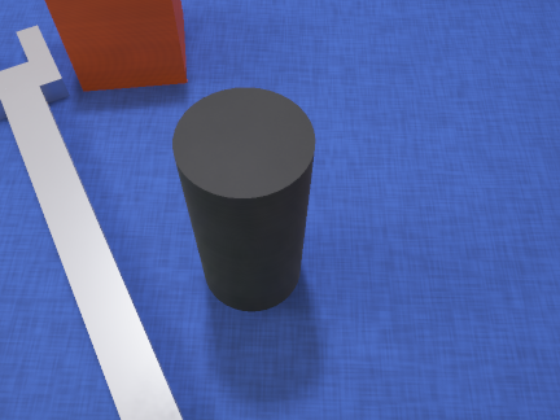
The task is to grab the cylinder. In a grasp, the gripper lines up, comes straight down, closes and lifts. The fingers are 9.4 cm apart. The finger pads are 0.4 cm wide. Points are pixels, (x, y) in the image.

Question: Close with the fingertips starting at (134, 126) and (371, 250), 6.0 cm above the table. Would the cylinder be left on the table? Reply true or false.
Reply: false
